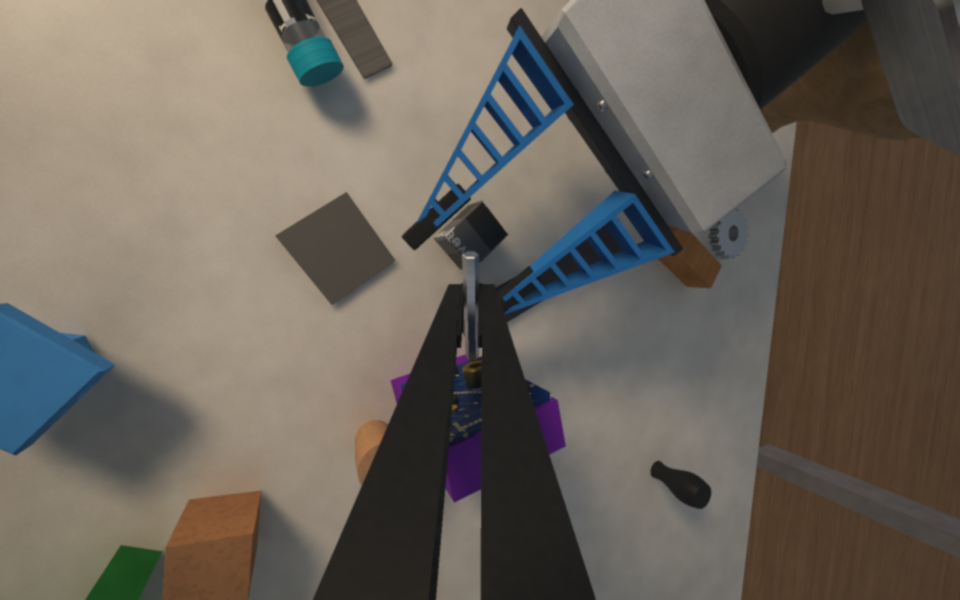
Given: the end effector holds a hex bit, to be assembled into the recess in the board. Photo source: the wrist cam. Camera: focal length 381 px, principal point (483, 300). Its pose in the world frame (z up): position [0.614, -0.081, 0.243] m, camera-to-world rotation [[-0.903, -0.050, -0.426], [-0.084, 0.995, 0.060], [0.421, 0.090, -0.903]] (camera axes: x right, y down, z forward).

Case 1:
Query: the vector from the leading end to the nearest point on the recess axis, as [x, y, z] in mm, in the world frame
[0.1, 0.0, 1.9]
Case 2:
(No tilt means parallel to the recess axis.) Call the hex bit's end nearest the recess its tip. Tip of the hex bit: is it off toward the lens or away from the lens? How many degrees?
Away from the lens, 23.3°
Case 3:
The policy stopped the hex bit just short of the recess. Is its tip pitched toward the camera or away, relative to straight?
Its tip is pitched away from the camera.
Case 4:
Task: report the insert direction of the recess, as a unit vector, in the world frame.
[-0.31, 0.95, 0.00]
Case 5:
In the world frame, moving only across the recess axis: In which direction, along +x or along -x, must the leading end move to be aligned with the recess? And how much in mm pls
+x, 0.1 mm
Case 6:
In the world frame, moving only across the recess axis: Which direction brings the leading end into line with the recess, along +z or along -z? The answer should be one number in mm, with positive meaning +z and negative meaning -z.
1.9
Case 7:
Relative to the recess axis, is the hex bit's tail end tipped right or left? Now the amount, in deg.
right, 8.4°
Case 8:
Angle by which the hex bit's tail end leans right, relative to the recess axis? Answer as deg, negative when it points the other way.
8.4
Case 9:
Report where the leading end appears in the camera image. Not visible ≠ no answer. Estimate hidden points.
(472, 356)
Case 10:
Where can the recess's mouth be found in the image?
(475, 365)
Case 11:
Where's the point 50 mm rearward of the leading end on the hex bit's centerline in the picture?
(470, 262)
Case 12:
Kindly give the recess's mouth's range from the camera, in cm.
18.4 cm
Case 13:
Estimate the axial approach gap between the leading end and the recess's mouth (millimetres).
4.1 mm
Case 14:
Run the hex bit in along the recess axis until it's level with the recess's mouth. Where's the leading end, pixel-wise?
(474, 364)
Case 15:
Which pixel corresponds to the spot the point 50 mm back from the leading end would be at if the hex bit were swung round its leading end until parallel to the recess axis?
(450, 253)
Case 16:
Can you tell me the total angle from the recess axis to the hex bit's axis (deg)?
24.6°
